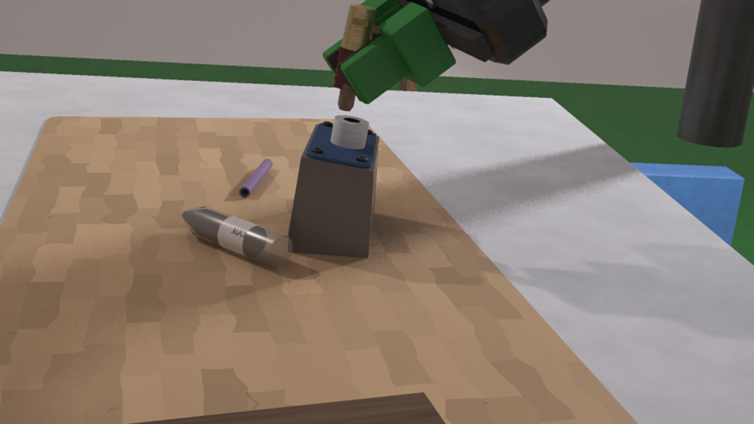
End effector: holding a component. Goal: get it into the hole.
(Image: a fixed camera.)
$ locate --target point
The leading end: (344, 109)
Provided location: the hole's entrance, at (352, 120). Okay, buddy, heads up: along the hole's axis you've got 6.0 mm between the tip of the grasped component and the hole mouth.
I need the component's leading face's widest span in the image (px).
12 px

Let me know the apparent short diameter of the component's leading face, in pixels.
3 px

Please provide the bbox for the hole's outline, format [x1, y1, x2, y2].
[343, 117, 360, 122]

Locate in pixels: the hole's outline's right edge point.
(360, 121)

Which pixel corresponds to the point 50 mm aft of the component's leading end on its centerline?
(362, 13)

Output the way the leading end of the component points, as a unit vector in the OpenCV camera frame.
[-0.18, 0.93, 0.33]

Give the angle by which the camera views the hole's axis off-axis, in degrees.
76.4 degrees

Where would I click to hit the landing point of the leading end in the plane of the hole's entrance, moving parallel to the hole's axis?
(342, 120)

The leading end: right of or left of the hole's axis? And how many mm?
left, 5 mm

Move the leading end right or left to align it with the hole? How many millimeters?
right, 5 mm

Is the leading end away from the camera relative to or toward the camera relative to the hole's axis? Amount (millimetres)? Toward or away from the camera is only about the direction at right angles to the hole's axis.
Hard to tell from this view: somewhere between 11 mm toward and 1 mm toward. I'd look again from closer, or from another side.
